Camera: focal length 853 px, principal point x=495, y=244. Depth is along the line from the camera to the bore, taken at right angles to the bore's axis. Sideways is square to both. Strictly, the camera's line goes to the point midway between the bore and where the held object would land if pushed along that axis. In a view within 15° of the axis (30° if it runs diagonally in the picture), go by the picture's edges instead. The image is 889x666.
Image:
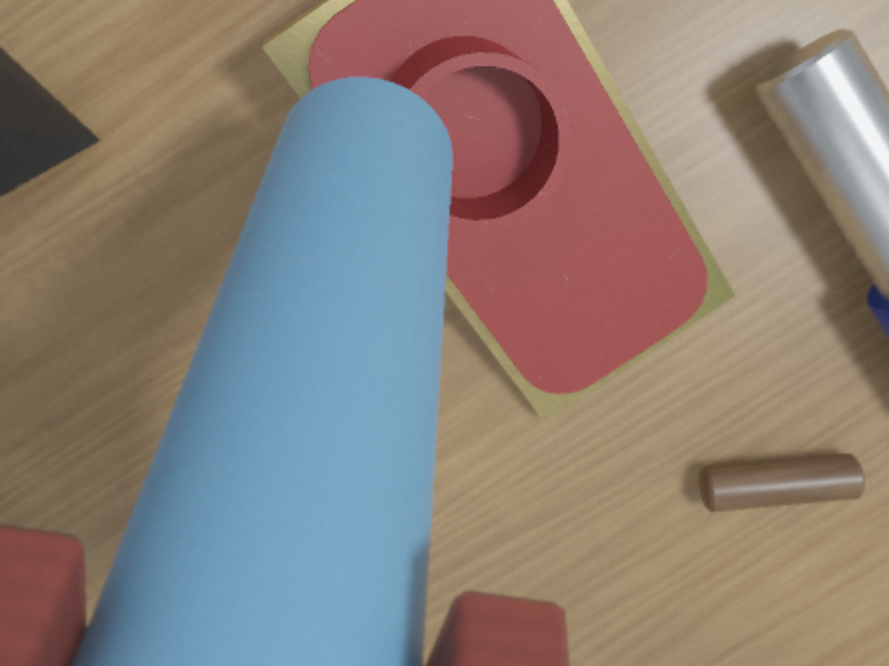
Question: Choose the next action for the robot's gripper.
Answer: Swing the held pipe's rear end 15° right and 11° closer to the camera, pivoting on its tip. Shift the held pipe 18 mm right and 10 mm farther from the camera. Then guide it straight in.
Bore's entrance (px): x=482, y=145
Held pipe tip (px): x=366, y=155
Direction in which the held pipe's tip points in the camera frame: [-0.01, -0.60, 0.80]
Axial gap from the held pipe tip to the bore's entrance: 12 mm
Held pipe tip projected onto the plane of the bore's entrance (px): x=363, y=137
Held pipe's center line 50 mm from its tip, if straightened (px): x=392, y=284
